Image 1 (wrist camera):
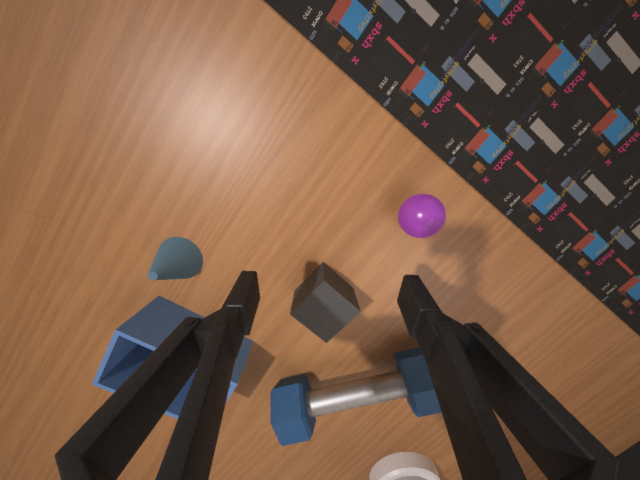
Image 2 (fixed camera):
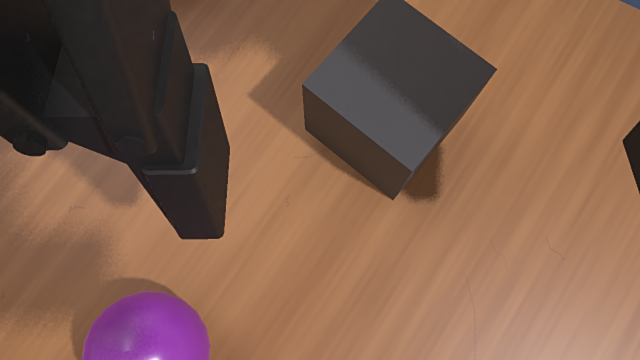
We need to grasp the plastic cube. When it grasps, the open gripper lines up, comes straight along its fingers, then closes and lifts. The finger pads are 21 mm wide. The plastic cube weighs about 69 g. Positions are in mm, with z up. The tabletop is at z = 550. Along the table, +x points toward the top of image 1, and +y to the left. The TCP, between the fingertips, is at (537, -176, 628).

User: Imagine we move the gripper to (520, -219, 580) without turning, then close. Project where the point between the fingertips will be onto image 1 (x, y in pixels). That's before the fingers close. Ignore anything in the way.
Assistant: (376, 279)

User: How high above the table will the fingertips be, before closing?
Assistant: 30 mm

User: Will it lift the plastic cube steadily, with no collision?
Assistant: No.
